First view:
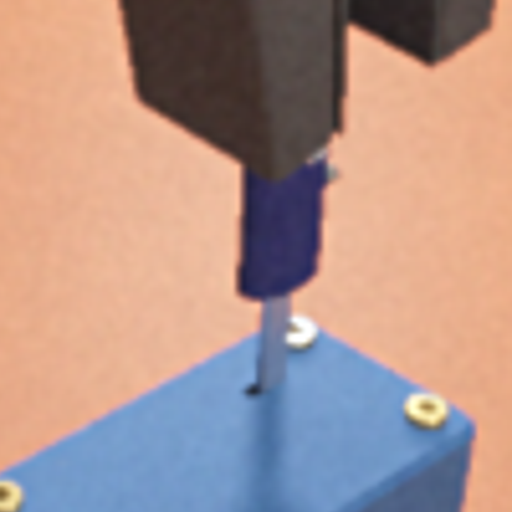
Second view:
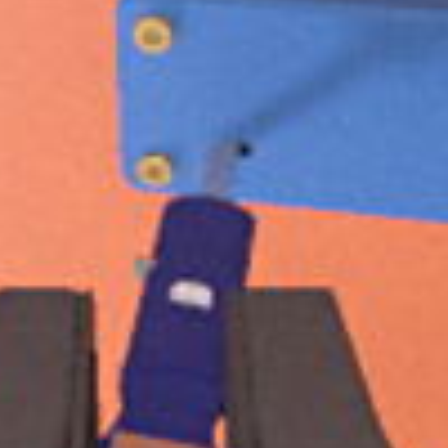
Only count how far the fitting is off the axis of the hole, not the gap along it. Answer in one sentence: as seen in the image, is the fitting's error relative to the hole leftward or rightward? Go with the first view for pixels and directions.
Its error is rightward.
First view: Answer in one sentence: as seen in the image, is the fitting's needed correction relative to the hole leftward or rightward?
Its needed correction is leftward.
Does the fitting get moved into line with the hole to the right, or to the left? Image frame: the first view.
left
